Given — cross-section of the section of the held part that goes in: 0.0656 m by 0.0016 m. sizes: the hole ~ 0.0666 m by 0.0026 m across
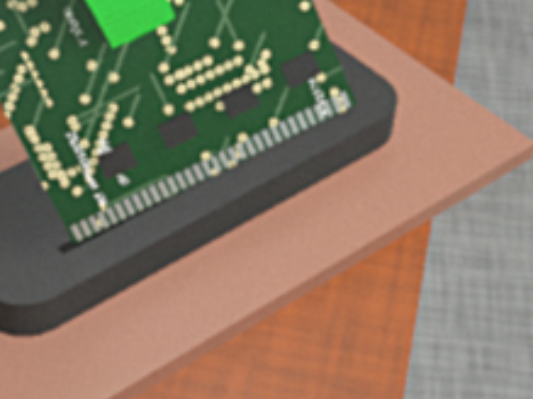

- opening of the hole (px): [180, 187]
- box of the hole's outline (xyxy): [57, 126, 293, 253]
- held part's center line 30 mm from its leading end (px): [156, 48]
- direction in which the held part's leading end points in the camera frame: [0.40, 0.83, 0.39]
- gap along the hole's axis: 17.9 mm
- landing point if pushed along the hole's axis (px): [211, 234]
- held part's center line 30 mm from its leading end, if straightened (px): [223, 58]
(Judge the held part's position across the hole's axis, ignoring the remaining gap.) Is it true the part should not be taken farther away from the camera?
No
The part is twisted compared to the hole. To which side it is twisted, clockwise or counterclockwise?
Clockwise
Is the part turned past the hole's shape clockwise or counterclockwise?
clockwise
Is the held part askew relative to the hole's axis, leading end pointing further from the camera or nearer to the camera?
nearer
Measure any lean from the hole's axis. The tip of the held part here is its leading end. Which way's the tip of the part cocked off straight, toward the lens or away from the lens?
Toward
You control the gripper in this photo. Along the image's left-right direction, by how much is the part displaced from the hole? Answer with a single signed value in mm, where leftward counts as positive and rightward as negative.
-7.3 mm
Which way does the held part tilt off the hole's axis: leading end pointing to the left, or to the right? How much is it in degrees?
right, 27°
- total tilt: 31°
